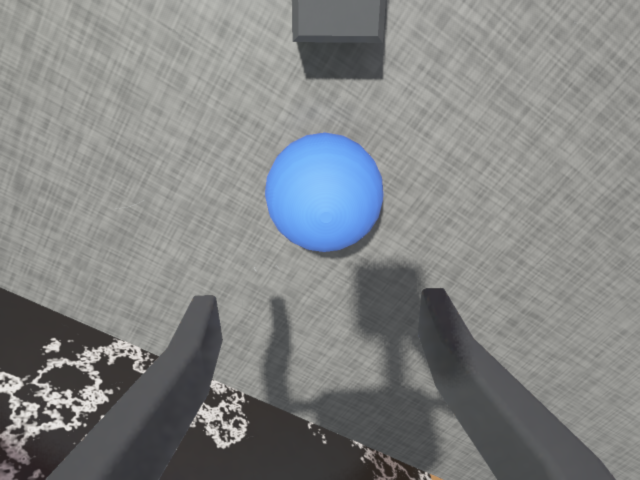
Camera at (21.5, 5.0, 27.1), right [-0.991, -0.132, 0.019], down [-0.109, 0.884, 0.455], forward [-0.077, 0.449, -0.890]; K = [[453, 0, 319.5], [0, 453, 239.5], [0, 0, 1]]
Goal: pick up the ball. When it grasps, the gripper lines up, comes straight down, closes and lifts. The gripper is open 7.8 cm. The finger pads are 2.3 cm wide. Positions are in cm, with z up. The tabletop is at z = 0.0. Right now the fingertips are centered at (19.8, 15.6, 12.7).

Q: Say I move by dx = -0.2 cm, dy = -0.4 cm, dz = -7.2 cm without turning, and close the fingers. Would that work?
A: No.

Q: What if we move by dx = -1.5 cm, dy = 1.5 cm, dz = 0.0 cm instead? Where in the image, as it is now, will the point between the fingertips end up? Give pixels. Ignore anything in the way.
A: (351, 349)

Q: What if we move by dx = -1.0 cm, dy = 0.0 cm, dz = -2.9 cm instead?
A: (341, 279)

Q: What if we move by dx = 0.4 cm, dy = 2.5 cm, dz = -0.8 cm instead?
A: (302, 350)

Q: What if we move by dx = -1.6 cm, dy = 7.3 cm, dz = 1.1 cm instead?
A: (333, 467)
